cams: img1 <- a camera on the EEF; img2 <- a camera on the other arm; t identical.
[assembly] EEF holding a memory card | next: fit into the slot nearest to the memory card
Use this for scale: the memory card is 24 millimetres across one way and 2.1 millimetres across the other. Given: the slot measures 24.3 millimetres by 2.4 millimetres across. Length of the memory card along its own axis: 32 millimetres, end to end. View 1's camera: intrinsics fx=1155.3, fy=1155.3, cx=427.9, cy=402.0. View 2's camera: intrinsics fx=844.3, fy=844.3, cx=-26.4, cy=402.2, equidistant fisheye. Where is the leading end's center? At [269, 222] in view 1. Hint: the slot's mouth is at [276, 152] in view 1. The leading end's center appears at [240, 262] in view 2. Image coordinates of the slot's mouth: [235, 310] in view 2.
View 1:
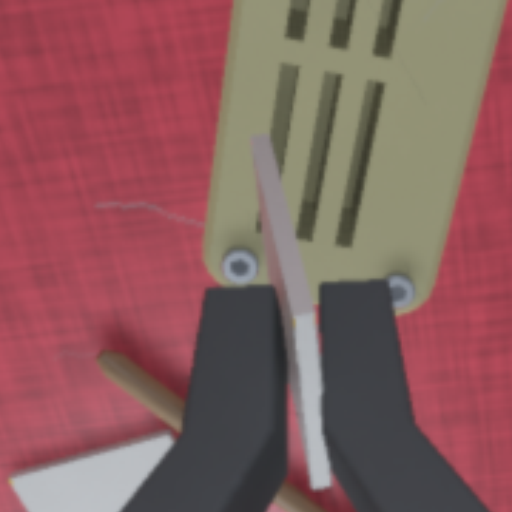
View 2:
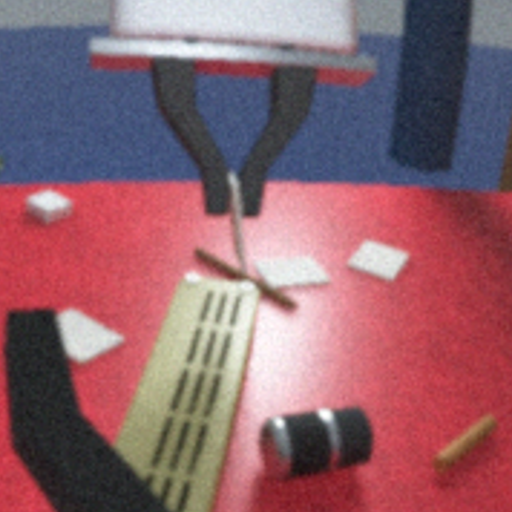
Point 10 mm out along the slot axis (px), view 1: [273, 184]
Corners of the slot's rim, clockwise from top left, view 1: [280, 62], [299, 66], [272, 235], [254, 232]
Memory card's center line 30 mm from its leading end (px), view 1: [310, 394]
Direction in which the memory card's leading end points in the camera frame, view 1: [-0.23, -0.68, 0.69]
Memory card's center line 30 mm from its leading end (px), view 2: [231, 182]
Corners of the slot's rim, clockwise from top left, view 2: [236, 294], [242, 295], [234, 327], [227, 326]
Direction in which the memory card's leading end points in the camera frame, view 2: [0.21, 0.87, 0.44]
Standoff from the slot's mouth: 20.9 mm
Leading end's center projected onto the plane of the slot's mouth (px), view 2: [235, 310]
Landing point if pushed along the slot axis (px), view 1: [277, 151]
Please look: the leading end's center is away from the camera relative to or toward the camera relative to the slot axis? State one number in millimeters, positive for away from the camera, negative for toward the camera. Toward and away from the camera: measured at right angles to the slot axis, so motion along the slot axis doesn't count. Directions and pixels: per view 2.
-0.1
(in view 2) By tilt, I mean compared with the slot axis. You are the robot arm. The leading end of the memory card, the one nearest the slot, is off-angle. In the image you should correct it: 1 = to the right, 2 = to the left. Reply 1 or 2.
2
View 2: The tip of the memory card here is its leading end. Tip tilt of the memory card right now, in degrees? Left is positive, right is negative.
-10.9°
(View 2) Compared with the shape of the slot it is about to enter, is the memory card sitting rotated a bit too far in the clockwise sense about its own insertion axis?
No
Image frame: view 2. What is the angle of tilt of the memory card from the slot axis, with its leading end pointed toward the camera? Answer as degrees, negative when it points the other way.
7.6
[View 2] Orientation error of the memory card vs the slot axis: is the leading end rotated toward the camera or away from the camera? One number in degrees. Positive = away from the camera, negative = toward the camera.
-7.6
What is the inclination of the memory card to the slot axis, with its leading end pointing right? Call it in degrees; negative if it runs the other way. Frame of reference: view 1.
-11.1
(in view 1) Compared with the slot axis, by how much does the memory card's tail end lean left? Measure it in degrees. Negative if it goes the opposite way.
-11.1
